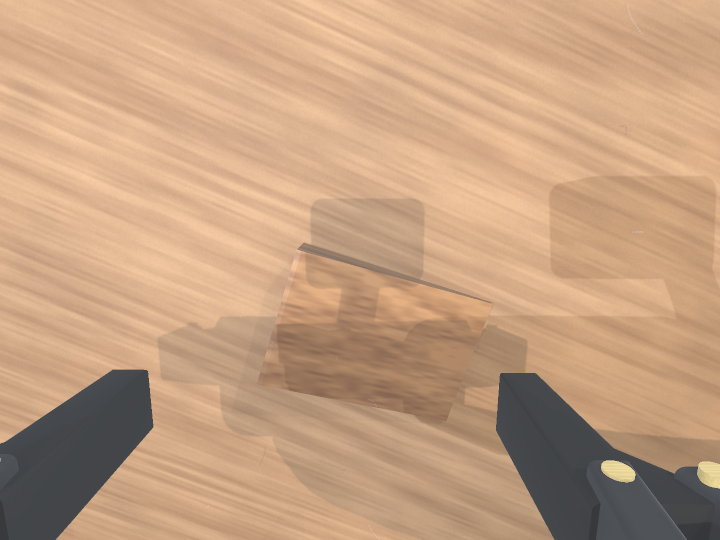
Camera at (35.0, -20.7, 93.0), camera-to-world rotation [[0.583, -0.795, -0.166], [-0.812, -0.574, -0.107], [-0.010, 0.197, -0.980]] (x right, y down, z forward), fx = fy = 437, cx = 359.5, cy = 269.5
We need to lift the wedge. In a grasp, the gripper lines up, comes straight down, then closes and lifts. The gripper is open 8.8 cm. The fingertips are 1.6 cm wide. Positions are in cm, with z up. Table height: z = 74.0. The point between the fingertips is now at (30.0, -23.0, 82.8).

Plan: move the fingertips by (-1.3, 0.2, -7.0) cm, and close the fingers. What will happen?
It slips out of the fingers as they lift.

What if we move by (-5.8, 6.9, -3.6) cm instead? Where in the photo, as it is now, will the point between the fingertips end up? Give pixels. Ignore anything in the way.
(70, 366)

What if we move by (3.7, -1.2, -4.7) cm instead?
(424, 275)
